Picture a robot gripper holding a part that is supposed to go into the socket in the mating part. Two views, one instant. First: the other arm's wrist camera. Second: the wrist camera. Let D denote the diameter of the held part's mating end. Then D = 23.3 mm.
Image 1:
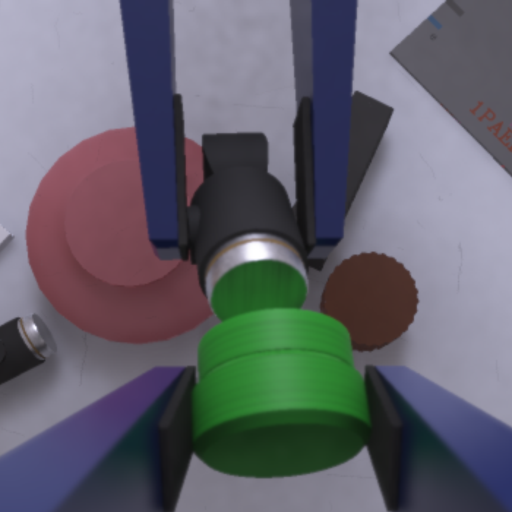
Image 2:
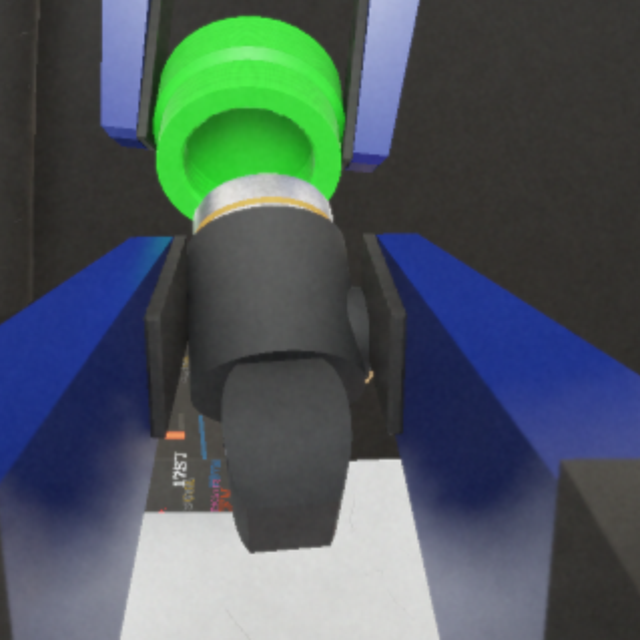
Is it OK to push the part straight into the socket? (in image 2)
Not yet. Tilt the part's tail end 5 deg to the left and 14 deg toward the viewer, pivoting on its tip. Move the part 2 mm to the left. Then slide it straight in.
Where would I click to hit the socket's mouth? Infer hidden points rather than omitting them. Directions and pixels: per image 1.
[274, 349]
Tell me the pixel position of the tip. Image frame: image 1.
[259, 296]
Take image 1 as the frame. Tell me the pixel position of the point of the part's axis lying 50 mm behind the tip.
[231, 174]
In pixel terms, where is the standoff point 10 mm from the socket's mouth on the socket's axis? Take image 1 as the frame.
[271, 310]
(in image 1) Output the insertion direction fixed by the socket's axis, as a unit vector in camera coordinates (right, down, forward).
[0.09, 0.89, -0.45]
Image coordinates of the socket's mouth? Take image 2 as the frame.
[249, 166]
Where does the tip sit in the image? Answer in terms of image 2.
[261, 215]
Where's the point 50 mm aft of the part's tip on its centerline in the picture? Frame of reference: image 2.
[289, 506]
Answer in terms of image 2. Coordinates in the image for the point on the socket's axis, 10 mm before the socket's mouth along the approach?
[248, 200]
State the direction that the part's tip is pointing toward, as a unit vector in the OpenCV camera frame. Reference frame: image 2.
[-0.09, -0.82, 0.56]
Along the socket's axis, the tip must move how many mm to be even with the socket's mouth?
14 mm
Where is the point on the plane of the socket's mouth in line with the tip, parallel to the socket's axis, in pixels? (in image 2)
[262, 166]
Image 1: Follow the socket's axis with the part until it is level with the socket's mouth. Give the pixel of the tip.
[263, 349]
